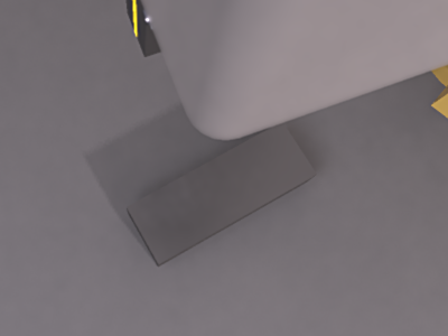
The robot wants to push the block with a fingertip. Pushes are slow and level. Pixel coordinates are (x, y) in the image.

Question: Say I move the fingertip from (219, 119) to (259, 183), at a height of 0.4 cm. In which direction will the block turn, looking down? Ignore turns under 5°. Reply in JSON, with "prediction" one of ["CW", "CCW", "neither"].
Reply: {"prediction": "CW"}
